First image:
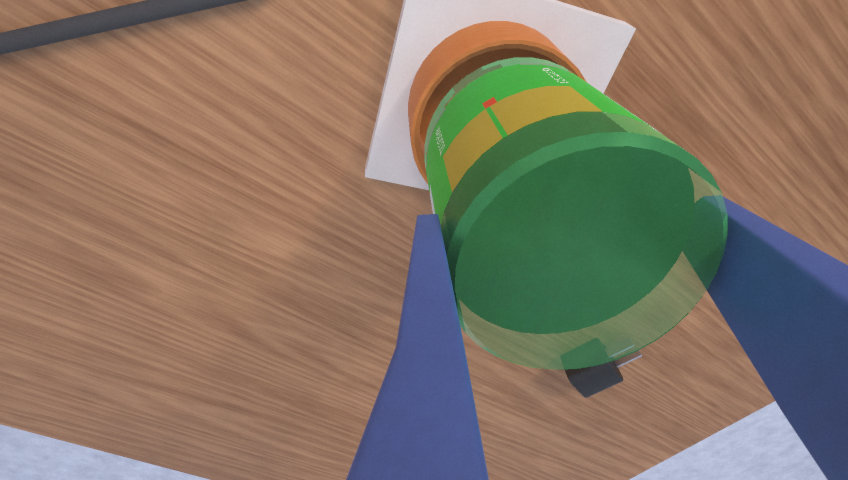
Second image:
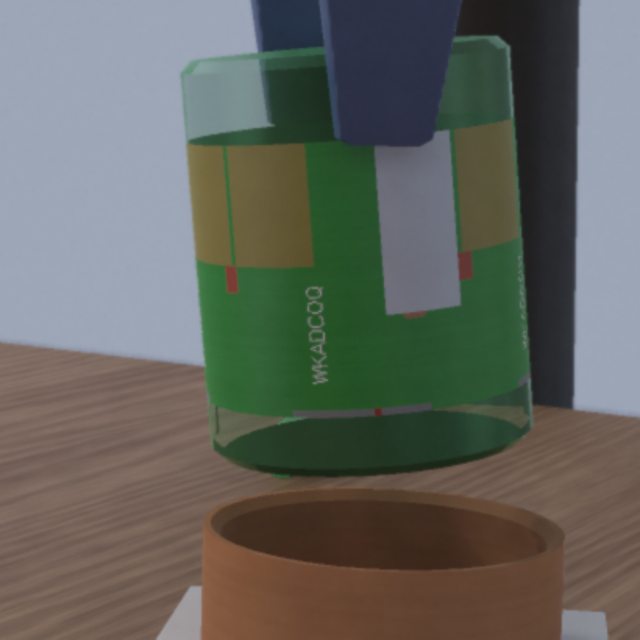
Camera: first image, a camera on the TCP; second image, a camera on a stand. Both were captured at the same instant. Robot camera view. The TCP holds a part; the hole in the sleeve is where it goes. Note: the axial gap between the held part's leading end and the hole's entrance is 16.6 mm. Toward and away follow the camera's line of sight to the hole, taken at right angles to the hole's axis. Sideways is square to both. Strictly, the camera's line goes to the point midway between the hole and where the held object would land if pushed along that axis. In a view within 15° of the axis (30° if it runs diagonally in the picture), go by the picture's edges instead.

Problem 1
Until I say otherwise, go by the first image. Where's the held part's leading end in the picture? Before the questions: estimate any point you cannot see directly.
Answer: (511, 148)

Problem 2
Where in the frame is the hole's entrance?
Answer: (502, 135)

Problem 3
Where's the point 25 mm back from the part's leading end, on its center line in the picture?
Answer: (529, 178)

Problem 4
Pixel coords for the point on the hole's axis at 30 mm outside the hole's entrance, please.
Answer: (520, 174)

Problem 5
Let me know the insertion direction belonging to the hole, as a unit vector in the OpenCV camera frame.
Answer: [-0.07, -0.60, 0.80]

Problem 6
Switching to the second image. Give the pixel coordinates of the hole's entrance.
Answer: (382, 526)

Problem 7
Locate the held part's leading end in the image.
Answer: (371, 441)

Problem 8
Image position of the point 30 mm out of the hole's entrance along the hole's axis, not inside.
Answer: (387, 371)

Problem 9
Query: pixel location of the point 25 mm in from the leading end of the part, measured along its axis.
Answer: (362, 312)

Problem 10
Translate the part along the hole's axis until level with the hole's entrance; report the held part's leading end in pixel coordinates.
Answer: (369, 526)

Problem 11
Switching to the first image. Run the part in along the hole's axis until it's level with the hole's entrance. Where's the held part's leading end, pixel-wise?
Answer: (502, 128)

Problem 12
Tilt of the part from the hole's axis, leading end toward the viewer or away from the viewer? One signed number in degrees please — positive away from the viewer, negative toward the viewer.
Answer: 5

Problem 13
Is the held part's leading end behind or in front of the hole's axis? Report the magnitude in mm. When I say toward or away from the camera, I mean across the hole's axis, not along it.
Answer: 2.5 mm in front

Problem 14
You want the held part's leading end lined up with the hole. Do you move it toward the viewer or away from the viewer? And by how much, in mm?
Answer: 2.5 mm away

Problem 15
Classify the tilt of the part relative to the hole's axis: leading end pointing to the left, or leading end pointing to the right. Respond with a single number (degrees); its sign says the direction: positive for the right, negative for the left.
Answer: -2

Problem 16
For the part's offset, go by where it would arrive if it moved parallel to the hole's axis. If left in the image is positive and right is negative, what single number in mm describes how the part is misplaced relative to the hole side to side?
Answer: -1.1 mm
